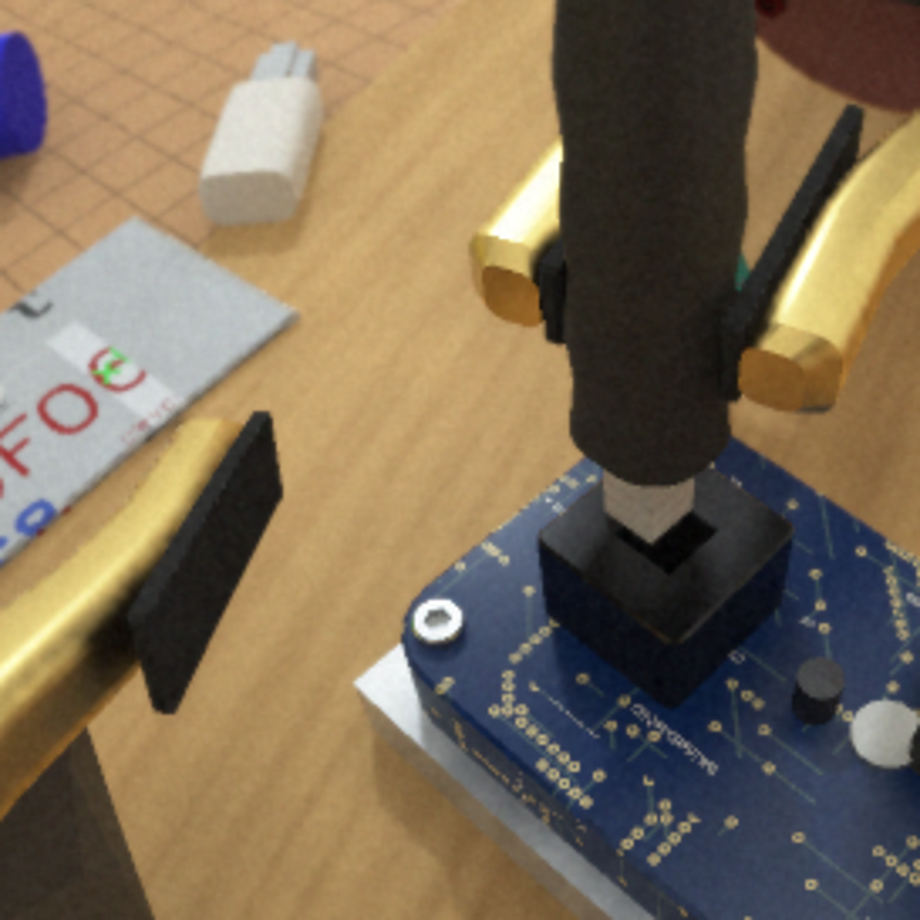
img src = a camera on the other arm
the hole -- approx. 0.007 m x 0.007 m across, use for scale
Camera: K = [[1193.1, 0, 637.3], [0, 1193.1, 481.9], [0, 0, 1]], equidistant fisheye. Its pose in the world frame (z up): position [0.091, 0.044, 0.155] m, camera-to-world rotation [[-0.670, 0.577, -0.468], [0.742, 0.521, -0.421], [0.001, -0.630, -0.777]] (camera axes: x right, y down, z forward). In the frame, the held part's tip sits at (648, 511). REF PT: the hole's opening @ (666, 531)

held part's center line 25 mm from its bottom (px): (651, 319)
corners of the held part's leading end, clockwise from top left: (604, 512), (646, 478), (692, 509), (650, 545)
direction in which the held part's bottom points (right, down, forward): [0.00, 0.66, 0.75]
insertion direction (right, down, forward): [0.00, 0.63, 0.78]
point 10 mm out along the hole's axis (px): (668, 466)

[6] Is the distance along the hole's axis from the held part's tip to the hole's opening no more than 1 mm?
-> yes
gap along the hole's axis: 0.3 mm
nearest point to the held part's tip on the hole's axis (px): (666, 529)
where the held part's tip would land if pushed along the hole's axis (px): (648, 513)
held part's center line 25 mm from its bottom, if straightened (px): (651, 328)

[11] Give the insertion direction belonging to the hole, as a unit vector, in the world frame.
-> [0.00, 0.00, -1.00]

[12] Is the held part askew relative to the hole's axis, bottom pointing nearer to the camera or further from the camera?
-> nearer

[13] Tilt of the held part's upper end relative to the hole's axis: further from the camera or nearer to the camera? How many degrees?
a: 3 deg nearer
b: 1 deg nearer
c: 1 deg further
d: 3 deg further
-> d

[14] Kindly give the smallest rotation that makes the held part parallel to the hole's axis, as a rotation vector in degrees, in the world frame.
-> [-2, 2, 0]

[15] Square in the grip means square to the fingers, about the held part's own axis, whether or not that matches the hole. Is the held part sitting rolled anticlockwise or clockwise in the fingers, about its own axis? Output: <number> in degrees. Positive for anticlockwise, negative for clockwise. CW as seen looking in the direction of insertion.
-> -18

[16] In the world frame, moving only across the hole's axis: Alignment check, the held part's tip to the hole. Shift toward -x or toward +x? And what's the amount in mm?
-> 0.5 mm +x

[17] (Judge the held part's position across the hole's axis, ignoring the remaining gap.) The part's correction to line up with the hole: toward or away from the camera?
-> Toward

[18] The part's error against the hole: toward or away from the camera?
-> Away

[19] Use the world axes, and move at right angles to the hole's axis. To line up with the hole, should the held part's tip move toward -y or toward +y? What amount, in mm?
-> 2.8 mm +y
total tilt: 3 deg
